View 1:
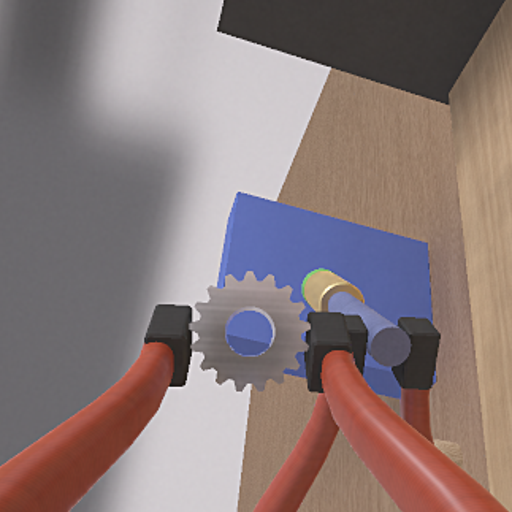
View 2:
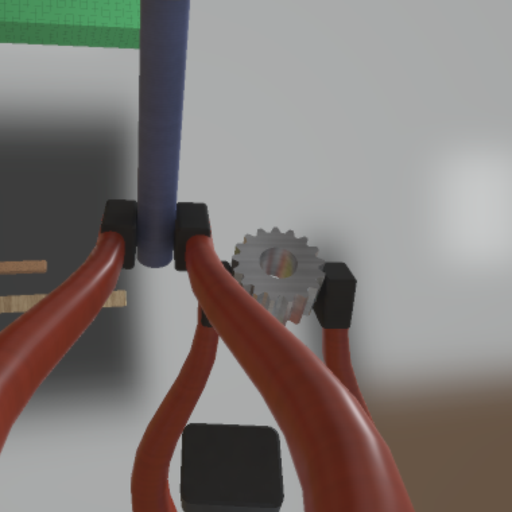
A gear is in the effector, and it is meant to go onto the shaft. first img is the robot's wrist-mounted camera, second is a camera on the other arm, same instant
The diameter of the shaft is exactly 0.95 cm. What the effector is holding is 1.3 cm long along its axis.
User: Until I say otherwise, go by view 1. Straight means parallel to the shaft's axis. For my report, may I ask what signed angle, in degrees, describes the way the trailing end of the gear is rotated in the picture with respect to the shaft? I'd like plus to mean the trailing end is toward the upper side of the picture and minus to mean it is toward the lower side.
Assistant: +11.9°

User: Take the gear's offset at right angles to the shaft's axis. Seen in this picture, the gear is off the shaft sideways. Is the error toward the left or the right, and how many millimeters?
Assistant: Toward the left, 32.7 mm

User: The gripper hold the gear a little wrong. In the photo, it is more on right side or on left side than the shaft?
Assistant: Left side

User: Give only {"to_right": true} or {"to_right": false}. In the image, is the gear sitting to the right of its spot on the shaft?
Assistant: {"to_right": false}

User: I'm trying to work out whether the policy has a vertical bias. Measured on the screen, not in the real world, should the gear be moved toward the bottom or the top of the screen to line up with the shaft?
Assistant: Bottom

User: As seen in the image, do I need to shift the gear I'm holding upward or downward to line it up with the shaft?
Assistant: downward

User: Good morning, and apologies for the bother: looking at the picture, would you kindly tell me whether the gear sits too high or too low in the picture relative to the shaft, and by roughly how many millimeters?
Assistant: Too high, by 4.2 mm

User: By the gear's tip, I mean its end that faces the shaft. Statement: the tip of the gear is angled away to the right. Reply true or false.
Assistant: true
